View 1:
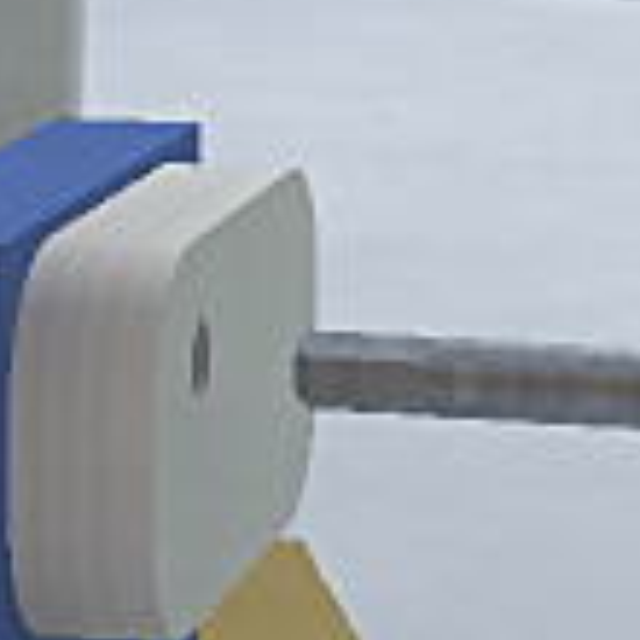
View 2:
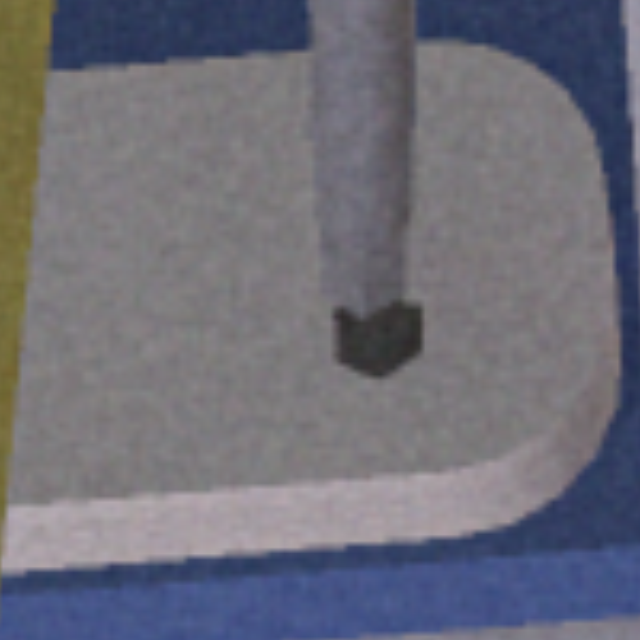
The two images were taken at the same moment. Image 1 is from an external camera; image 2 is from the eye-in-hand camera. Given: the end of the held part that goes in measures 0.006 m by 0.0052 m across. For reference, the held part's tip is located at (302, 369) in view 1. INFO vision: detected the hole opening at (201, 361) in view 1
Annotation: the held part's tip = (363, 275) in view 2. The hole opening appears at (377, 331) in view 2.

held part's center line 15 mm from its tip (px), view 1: (498, 380)
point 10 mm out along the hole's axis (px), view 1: (334, 366)
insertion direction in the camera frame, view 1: [-1.00, -0.04, 0.07]
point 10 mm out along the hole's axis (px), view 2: (360, 263)
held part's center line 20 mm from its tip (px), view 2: (363, 128)
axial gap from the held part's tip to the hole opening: 7.6 mm
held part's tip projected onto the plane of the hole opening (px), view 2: (376, 327)
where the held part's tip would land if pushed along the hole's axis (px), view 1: (201, 364)
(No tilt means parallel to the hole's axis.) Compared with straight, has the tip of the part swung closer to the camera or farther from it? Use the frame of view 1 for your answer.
farther
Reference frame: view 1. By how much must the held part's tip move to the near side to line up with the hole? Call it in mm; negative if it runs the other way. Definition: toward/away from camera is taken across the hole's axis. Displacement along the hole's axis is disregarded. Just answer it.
0.1
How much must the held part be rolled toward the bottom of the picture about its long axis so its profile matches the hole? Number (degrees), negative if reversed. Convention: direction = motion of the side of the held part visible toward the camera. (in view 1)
0.9
